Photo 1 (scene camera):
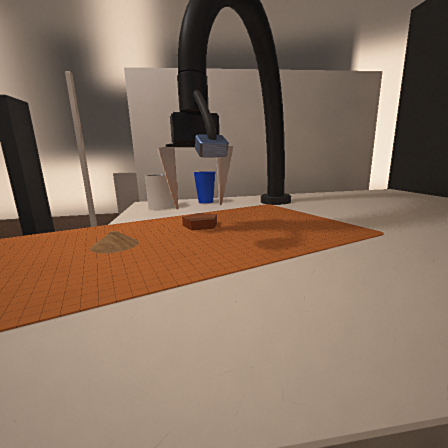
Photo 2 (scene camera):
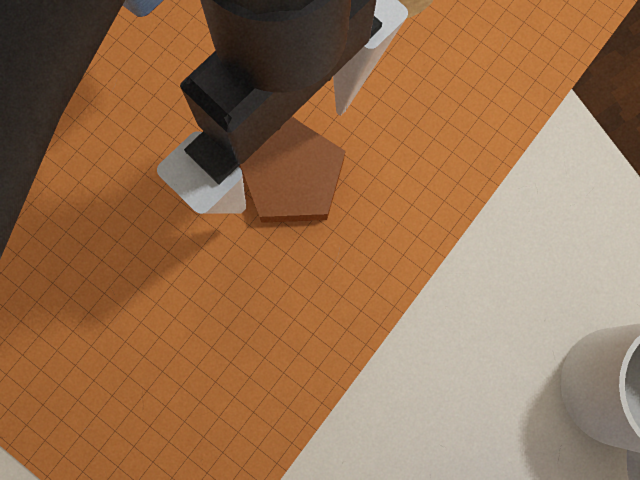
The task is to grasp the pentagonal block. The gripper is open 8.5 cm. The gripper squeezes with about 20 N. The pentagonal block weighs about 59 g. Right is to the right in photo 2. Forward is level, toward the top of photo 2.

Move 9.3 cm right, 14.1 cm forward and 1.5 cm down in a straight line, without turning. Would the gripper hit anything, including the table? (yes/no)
no
